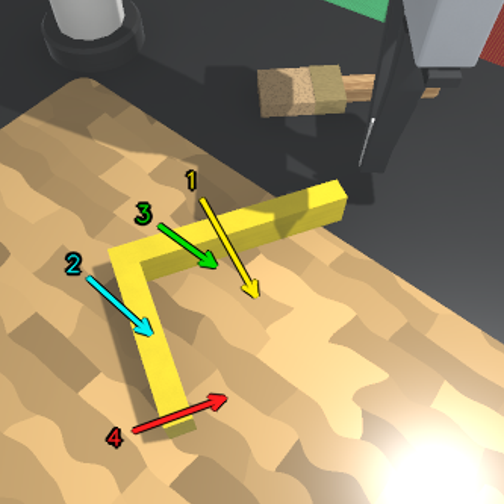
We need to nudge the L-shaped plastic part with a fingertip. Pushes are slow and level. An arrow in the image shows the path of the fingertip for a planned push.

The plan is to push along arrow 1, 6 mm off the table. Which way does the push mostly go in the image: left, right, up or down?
down

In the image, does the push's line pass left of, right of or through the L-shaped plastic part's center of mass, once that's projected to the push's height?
Right of it

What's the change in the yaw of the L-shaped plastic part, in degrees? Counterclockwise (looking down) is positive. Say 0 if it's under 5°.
-33
